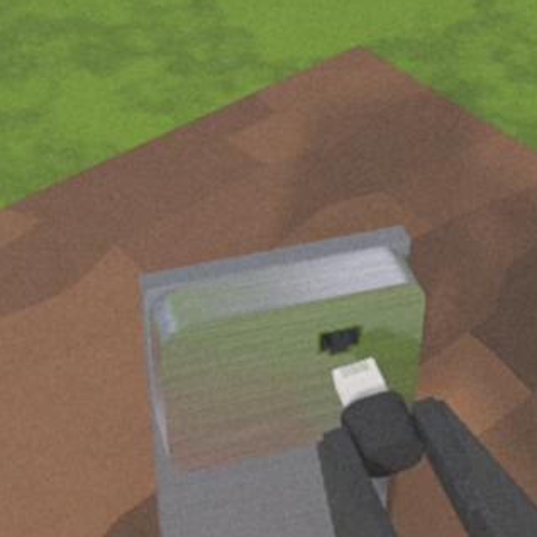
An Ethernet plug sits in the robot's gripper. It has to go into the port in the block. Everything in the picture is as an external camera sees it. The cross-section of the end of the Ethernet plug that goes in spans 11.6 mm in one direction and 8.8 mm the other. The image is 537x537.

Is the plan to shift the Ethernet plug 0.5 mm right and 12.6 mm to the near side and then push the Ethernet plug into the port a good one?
Not yet. That move goes the wrong way. Turn the Ethernet plug 9° clockwise, as seen from its rear end. Shift the Ethernet plug 0.5 mm right and 12.6 mm to the far side. Then push it straight in.
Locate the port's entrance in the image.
[340, 338]
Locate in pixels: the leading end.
[353, 371]
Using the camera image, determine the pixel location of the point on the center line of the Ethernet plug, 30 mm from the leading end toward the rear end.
[390, 452]
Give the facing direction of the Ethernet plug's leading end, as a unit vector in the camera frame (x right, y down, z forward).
[-0.27, -0.61, 0.75]
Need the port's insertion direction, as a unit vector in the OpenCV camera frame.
[-0.28, -0.60, 0.75]
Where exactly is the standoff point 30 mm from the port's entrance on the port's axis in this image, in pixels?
[374, 411]
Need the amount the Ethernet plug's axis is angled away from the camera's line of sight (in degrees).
50°
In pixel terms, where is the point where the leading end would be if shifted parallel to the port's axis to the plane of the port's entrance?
[325, 313]
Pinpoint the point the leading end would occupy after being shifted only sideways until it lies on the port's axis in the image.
[367, 396]
